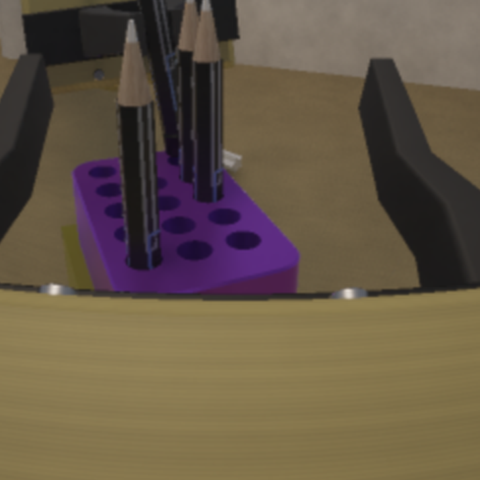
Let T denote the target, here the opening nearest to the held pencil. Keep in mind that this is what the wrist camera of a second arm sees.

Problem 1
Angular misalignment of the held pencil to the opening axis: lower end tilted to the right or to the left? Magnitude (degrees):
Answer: right, 8°

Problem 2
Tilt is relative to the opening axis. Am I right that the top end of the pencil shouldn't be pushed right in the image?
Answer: No
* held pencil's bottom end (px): [179, 152]
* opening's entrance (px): [180, 160]
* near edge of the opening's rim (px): [181, 166]
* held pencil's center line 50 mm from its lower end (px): [155, 23]
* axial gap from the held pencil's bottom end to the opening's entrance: 3 mm
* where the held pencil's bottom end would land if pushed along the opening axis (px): [179, 158]
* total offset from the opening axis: 1 mm
